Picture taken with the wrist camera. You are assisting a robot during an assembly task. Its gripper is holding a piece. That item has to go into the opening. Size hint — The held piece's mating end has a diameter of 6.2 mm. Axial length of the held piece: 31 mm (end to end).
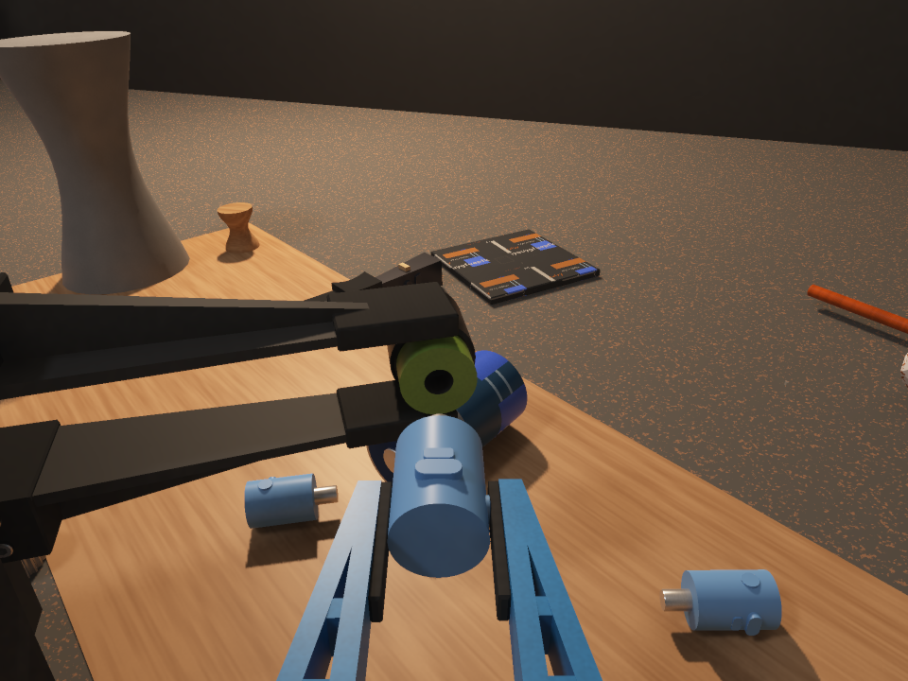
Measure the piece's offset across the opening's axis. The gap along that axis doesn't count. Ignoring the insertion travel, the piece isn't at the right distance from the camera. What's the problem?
It's too close to the camera.
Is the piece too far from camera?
No
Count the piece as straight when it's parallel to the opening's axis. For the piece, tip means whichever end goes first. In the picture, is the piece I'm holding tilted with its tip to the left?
No
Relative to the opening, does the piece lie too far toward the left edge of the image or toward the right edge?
It lies too far toward the left edge.
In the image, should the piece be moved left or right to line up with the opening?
Right
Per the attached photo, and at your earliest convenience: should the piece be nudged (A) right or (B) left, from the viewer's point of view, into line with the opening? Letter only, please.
A
